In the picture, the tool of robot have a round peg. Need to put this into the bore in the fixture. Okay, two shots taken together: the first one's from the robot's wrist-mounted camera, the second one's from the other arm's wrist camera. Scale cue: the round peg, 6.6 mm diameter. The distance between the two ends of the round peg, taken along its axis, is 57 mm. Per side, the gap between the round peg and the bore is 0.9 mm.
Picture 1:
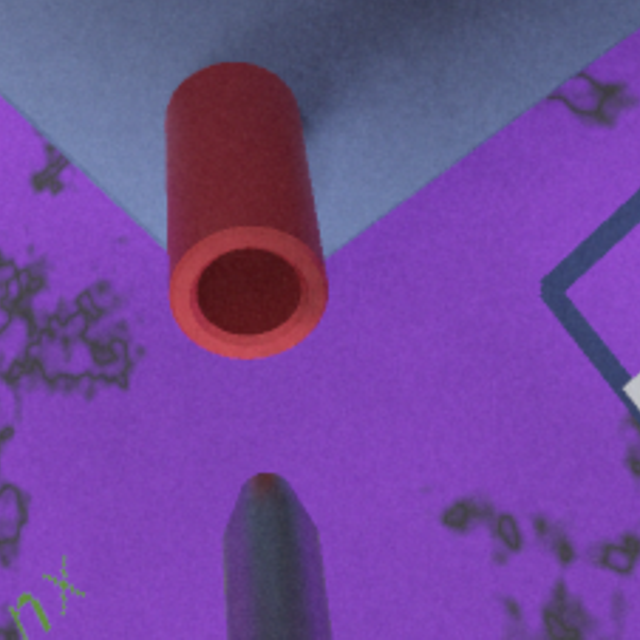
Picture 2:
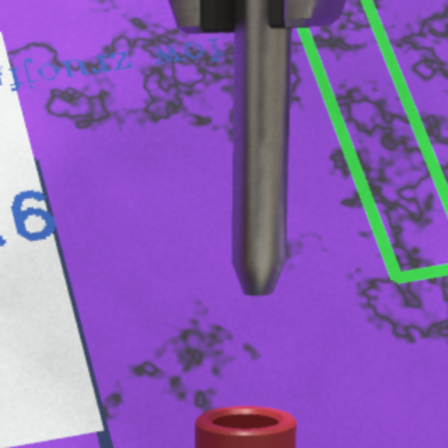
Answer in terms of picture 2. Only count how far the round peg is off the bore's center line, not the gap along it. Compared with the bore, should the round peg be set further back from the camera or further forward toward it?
Further forward
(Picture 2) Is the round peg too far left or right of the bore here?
right
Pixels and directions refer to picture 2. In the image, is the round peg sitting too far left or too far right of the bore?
Right
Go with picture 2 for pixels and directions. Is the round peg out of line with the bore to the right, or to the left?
right
